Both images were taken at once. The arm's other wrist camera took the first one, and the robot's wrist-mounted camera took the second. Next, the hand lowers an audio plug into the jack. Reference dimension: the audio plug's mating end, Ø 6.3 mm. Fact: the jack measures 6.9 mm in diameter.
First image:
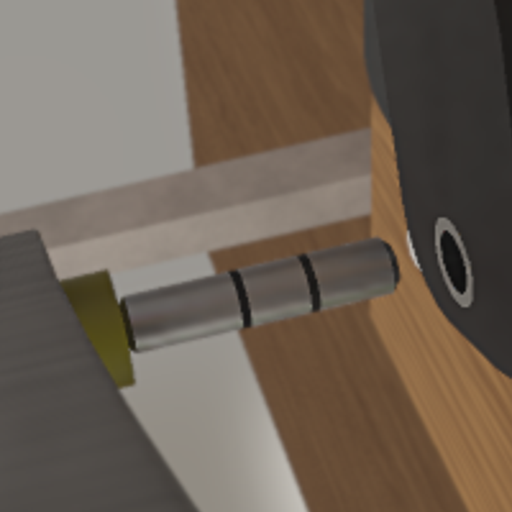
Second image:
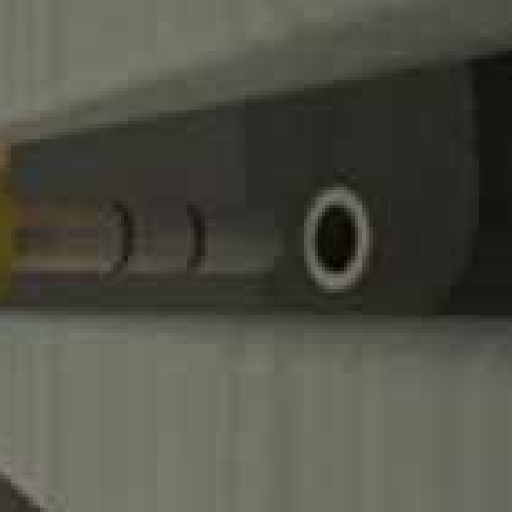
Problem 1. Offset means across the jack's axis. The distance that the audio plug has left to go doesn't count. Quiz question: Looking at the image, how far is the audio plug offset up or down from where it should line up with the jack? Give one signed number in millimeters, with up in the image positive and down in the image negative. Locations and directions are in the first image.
+1 mm
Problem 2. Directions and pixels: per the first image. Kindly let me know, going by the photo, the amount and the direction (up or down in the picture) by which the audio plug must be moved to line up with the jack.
Down, 1 mm
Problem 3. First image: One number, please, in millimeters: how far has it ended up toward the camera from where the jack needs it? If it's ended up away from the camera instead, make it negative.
-2 mm
